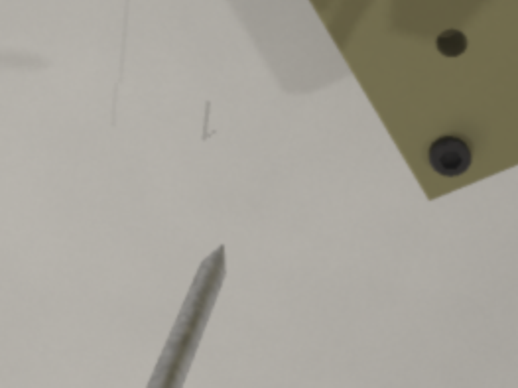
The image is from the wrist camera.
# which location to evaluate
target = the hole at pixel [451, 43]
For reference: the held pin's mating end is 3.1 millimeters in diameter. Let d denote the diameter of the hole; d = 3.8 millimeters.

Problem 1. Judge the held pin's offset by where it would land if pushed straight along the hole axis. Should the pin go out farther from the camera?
No
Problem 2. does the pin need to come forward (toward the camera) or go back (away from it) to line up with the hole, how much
forward, 17.0 mm
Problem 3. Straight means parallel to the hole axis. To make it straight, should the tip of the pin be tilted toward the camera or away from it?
The tip should be tilted 3° toward the camera.
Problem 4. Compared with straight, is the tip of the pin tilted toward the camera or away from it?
The tip is tilted 3° away from the camera.
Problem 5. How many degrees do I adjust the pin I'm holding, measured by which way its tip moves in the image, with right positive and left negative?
-8°
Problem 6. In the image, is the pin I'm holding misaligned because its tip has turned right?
Yes
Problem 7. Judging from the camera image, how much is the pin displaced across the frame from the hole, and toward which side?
28.6 mm toward the left
